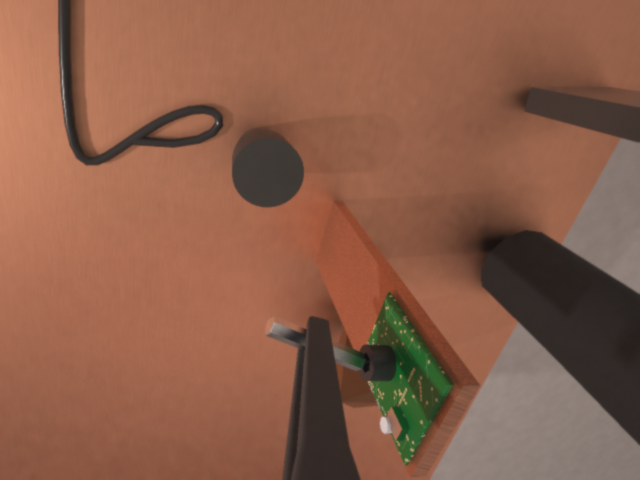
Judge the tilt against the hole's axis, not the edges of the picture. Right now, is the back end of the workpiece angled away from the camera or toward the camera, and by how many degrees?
Toward the camera, 12 degrees
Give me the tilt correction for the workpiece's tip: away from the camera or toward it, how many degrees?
Toward the camera, 12°
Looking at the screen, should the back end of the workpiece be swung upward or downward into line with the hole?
downward
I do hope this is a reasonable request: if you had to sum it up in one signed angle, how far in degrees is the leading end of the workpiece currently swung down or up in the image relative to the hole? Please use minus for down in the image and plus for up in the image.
-17°
